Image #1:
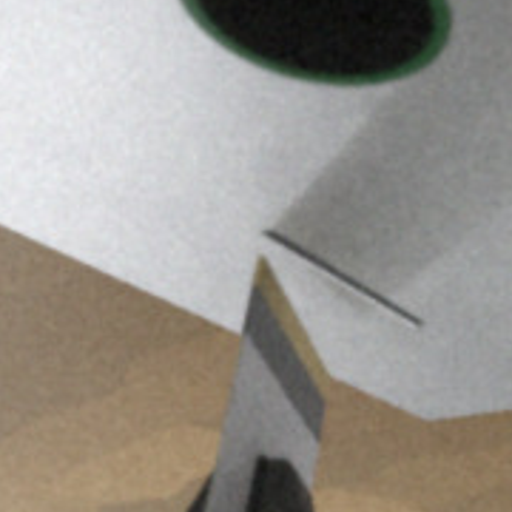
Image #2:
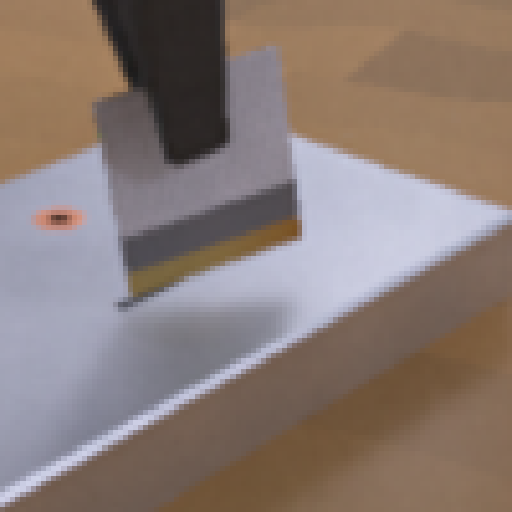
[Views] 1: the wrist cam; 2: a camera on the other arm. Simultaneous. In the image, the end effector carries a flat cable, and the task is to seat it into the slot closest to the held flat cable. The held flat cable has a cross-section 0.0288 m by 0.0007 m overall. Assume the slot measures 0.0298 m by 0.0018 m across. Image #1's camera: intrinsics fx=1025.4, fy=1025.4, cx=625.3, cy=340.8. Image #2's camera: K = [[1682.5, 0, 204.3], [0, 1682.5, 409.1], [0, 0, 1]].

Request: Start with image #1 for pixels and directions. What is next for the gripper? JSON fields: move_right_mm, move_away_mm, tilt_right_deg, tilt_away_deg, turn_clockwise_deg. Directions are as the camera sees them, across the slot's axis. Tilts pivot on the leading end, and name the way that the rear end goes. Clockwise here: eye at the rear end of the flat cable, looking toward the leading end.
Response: {"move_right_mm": 5.6, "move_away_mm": -4.2, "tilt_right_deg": 3, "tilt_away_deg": 8, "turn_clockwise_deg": -23}
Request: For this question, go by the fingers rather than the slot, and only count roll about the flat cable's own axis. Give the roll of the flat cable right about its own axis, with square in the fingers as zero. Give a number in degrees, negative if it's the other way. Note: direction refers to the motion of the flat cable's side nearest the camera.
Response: 0
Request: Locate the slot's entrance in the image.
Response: x=350, y=284
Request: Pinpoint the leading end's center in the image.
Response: x=297, y=321
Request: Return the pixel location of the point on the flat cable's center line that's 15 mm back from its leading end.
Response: x=277, y=434
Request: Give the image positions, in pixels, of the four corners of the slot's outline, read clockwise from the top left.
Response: x=258, y=234, x=270, y=231, x=426, y=324, x=415, y=326
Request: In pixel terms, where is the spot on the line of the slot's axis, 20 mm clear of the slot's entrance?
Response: x=333, y=444
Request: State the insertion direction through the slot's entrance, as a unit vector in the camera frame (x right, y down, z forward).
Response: [0.00, -0.93, 0.35]
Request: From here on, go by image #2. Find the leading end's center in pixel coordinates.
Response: x=217, y=266
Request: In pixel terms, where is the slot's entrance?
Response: x=187, y=274
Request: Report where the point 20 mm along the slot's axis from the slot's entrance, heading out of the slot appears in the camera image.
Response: x=185, y=154
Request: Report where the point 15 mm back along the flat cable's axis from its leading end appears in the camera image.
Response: x=203, y=179
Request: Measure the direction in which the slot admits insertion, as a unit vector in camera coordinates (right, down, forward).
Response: [0.01, 0.85, 0.53]
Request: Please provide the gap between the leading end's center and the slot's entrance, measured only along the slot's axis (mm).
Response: 3.9 mm
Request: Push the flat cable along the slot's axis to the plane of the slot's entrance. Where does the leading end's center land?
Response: x=217, y=289
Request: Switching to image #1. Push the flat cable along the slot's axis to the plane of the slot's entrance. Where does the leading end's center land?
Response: x=301, y=291
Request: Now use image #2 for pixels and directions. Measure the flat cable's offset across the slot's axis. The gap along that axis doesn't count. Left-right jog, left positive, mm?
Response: 4.7 mm
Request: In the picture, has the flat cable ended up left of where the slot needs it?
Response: No
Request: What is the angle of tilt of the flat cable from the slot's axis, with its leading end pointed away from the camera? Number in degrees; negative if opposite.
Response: 3
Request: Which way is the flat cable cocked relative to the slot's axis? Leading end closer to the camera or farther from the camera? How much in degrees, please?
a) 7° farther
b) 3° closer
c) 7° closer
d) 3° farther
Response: d
